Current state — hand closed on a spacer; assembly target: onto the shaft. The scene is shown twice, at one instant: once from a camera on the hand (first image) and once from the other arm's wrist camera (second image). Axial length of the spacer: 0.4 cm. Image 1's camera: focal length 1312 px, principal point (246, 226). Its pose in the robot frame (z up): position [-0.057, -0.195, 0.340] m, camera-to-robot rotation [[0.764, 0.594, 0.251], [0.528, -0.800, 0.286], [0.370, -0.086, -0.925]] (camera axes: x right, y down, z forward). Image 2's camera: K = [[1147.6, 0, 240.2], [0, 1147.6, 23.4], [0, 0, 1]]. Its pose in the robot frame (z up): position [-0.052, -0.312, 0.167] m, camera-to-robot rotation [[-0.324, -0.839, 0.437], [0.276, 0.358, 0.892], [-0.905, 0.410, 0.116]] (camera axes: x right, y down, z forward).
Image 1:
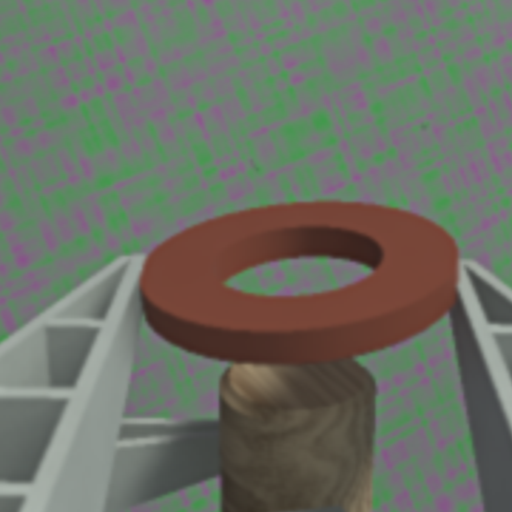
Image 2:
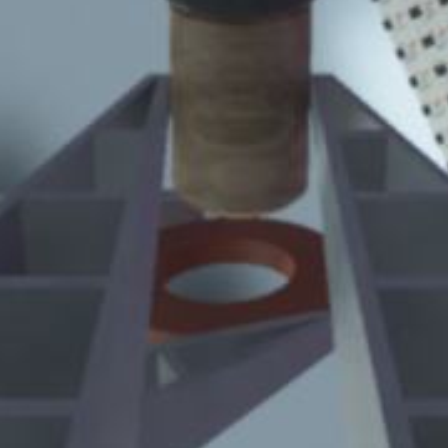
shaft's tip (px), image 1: (297, 375)
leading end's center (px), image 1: (300, 291)
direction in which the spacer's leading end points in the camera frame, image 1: [0.10, 0.92, 0.37]
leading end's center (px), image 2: (225, 268)
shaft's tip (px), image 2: (240, 188)
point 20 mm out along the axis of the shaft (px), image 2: (240, 312)
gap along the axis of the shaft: 12.1 mm
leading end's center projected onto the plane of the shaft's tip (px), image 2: (225, 192)
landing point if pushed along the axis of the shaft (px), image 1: (299, 384)
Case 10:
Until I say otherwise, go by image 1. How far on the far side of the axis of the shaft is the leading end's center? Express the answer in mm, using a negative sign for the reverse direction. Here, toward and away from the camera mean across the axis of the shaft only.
-2.3
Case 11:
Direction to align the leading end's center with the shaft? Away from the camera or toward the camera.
away
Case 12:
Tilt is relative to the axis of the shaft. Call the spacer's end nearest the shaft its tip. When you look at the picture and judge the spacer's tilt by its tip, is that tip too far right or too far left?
The tip is too far right.
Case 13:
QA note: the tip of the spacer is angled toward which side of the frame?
Right
